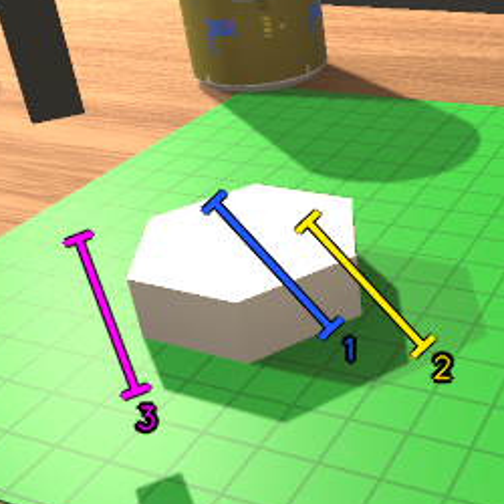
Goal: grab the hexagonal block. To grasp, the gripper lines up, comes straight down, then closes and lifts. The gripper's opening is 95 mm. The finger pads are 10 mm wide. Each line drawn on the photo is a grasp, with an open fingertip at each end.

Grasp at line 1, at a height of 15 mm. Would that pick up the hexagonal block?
Yes
